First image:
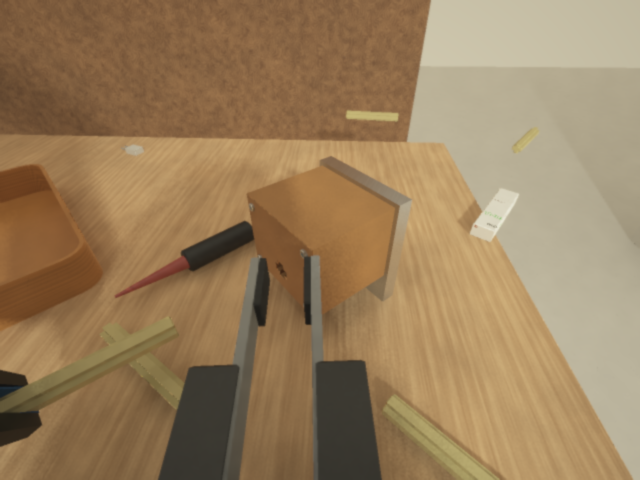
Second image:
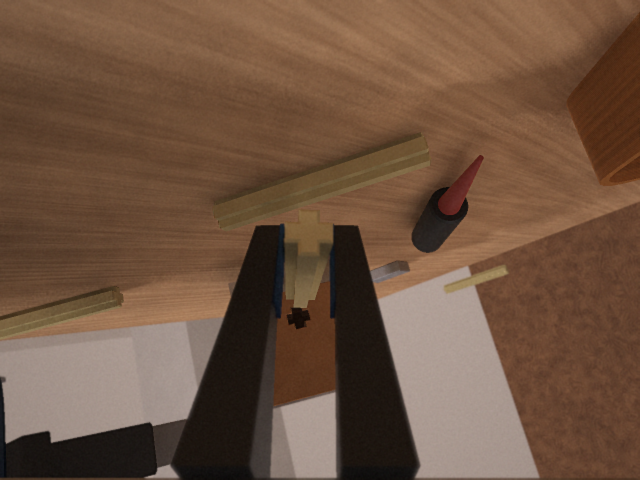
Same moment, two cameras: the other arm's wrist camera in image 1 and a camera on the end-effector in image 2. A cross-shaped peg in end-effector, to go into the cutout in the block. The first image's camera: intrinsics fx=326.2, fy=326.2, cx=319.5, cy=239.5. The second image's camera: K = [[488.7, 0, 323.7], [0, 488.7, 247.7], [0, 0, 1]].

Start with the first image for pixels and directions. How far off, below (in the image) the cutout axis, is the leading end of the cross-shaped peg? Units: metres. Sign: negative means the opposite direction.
0.000
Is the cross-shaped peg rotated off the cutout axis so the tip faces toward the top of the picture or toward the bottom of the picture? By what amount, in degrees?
Down, 0.7°
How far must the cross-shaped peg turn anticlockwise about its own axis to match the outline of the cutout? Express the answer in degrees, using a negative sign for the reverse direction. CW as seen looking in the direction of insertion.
14.4
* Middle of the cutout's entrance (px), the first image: (281, 270)
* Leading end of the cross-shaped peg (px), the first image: (174, 325)
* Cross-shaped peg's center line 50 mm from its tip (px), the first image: (41, 393)
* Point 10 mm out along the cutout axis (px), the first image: (264, 278)
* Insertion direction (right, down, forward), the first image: [0.79, -0.40, 0.47]
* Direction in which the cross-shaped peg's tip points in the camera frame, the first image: [0.79, -0.39, 0.47]
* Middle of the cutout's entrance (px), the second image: (298, 317)
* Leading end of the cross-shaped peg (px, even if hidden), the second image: (300, 293)
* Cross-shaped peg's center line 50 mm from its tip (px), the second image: (305, 255)
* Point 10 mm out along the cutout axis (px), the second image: (298, 313)
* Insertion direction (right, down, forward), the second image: [-0.06, 0.27, 0.96]
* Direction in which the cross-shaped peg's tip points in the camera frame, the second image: [-0.07, 0.27, 0.96]
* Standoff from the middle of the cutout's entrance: 0.057 m
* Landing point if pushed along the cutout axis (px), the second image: (298, 317)
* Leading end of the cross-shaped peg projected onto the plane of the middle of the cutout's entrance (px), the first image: (281, 270)
